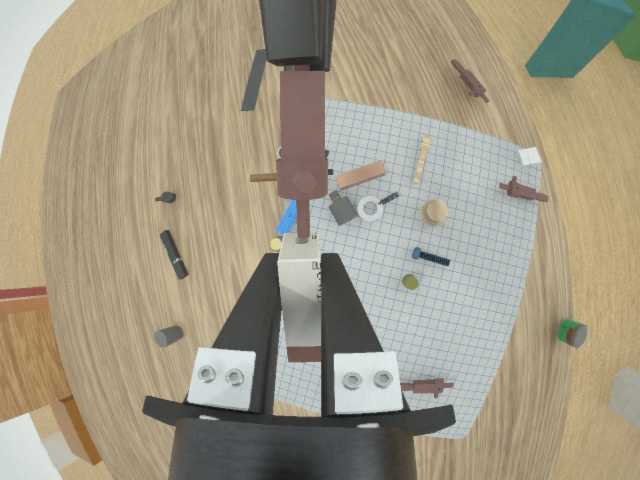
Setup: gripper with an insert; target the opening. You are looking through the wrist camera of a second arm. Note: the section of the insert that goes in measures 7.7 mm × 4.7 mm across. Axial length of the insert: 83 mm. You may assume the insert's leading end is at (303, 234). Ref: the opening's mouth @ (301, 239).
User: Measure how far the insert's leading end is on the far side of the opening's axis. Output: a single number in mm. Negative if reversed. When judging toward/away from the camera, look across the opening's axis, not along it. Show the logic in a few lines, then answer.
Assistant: Tip at (303, 234), opening at (301, 239)
Gap along the axis ≈ 2.5 mm
Pushed straight in, it lands at (303, 240)
Its miss has a component of 1.2 px towards the camera
Scale that way ≈ 1.06 px/mm
Offset = 1.2 / 1.06 = 1.1 mm
Answer: -1.1
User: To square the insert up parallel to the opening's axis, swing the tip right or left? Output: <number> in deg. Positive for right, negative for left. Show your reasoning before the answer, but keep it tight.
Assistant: Tip at (303, 234)
50 mm back along its center line: (301, 94)
If it were straight, that would be at (299, 94)
The difference has a component of 1.6 px right
At about 3.04 px/mm, that's 1.6 / 3.04 = 0.5 mm
Its back end leans asin(0.5 / 50) = 1° that way, so its tip points left
Answer: 1
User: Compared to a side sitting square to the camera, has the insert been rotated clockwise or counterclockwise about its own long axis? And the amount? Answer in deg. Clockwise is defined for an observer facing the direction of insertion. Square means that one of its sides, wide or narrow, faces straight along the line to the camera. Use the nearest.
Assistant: 3 degrees counterclockwise
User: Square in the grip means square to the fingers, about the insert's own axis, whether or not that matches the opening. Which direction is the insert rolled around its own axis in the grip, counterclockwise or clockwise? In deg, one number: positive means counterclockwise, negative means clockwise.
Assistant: 16
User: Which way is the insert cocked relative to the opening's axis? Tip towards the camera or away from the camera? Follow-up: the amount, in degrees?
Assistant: 0 degrees
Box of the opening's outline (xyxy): [294, 235, 308, 244]
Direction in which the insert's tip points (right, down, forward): [0.00, 0.92, 0.39]
